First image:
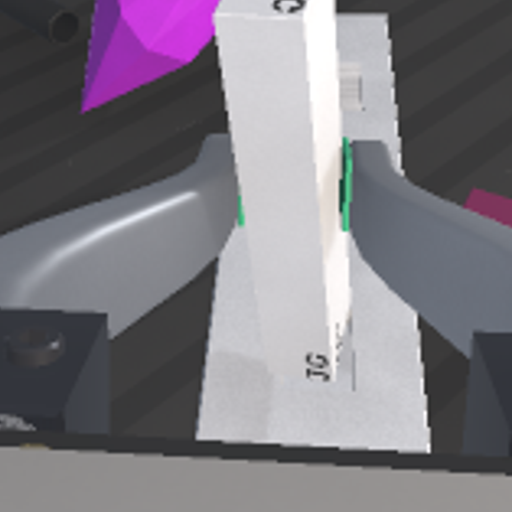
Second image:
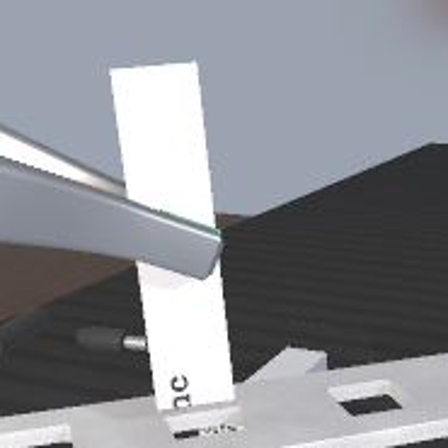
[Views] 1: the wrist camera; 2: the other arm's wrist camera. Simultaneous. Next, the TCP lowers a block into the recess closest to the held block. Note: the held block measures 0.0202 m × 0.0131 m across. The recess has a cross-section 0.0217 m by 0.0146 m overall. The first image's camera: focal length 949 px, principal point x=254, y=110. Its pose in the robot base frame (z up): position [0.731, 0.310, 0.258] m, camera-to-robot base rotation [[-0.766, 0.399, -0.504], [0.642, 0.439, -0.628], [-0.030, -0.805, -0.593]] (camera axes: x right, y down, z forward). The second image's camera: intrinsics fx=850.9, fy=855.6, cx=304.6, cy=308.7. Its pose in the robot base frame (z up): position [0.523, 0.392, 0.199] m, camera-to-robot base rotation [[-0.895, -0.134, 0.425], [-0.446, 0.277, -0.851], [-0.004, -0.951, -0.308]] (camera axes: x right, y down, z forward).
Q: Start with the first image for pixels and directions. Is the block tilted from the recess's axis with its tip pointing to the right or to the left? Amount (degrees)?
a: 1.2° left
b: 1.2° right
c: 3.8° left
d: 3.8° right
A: d
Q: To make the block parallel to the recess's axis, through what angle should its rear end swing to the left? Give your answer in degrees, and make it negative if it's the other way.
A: -3.8
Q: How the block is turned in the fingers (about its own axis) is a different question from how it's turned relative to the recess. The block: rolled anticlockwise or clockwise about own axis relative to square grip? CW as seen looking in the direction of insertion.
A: clockwise
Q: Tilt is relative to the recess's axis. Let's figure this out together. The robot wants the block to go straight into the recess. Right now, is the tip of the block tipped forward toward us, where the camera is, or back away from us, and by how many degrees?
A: Back away from us, 3.5 degrees.
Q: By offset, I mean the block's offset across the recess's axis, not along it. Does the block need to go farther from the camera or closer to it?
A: Farther from the camera, by 3.2 mm.
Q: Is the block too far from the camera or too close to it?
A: Too close to the camera, by 3.2 mm.
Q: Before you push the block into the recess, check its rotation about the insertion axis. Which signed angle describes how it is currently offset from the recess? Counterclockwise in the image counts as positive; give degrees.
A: -10.8°
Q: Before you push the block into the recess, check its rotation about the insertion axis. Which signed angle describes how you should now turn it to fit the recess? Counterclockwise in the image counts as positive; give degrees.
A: +10.8°
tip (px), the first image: x=310, y=336
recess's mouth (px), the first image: x=318, y=347
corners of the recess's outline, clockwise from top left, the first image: x=285, y=307, x=351, y=309, x=354, y=391, x=281, y=388
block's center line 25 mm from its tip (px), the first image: x=302, y=253
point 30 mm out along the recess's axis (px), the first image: x=319, y=244
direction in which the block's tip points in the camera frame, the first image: [0.10, 0.77, 0.63]
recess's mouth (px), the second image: x=209, y=422
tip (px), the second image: x=195, y=396
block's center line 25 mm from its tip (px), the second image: x=184, y=307
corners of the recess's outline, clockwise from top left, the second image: x=164, y=417, x=240, y=405, x=255, y=427, x=175, y=440
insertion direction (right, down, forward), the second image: [0.00, 0.95, 0.31]
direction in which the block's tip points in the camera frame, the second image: [0.08, 0.96, 0.27]
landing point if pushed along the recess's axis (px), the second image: x=196, y=421
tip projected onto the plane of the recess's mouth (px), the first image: x=310, y=359
